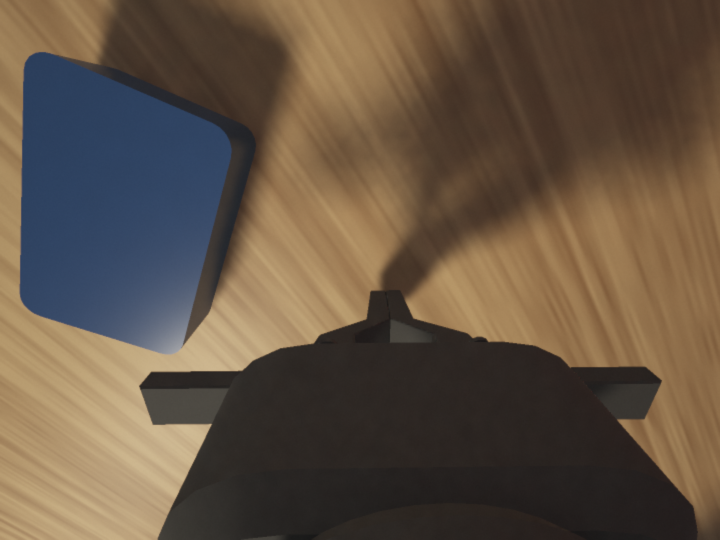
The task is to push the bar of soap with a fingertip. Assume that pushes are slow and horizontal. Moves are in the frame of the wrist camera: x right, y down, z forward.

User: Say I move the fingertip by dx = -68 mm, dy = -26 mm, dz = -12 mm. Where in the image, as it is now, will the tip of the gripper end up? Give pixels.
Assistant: (187, 231)

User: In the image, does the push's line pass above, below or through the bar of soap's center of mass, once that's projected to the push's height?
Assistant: Through it

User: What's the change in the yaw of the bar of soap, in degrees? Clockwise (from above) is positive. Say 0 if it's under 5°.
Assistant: 0
